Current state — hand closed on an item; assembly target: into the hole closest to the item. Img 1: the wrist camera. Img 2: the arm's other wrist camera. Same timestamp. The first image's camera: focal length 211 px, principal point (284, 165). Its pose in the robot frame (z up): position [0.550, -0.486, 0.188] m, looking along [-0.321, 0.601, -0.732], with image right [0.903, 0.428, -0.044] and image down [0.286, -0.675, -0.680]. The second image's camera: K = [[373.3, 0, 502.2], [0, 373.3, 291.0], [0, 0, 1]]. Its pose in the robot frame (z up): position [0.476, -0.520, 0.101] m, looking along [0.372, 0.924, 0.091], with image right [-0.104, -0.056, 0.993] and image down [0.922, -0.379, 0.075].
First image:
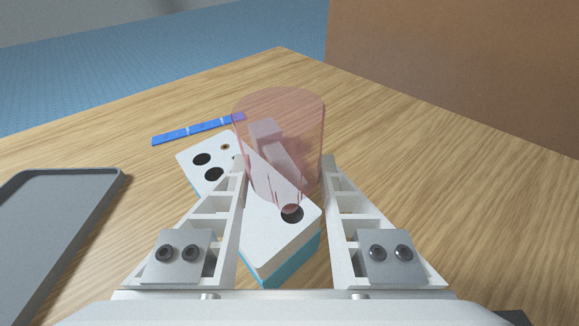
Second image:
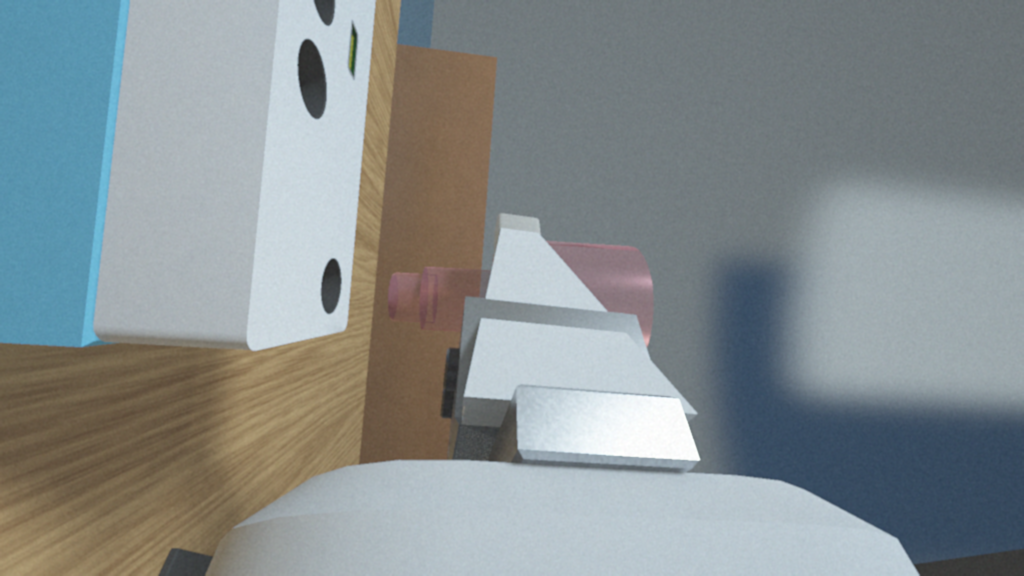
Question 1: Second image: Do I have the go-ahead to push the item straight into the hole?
Not yet. Shift the item 2 mm up in the image and 4 mm away from the camera. Then guide it straight in.
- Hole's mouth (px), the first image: (292, 213)
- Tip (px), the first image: (288, 204)
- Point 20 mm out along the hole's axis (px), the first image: (291, 196)
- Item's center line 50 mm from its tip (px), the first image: (280, 138)
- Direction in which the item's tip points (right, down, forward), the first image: [0.07, 0.68, 0.73]
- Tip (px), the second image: (393, 296)
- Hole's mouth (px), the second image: (332, 286)
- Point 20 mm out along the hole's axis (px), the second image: (404, 291)
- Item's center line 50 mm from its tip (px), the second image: (574, 305)
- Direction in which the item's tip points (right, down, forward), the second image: [-1.00, -0.05, -0.08]
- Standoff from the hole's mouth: 18 mm
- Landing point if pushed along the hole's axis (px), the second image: (325, 291)
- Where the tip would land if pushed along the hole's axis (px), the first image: (288, 219)
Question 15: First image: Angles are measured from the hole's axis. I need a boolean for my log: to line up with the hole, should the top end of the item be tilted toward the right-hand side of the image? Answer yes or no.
yes
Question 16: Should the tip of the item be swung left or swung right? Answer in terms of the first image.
It should be swung left.
